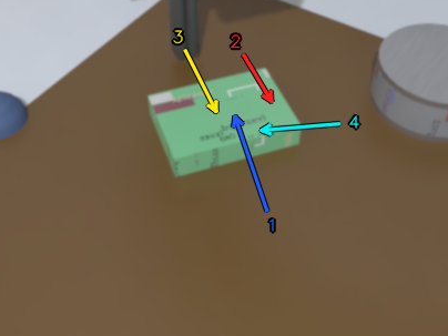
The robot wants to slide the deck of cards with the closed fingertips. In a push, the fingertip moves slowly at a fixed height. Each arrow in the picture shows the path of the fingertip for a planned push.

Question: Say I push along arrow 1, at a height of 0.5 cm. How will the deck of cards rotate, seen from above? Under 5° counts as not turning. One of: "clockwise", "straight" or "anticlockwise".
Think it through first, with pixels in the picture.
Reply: The push goes from (266, 210) to (235, 116).
In the picture, it goes mostly up.
The center of mass is at (222, 119).
The push's line passes right of the center of mass.
Pushing up, right of the center of mass, turns it counterclockwise.
Answer: anticlockwise
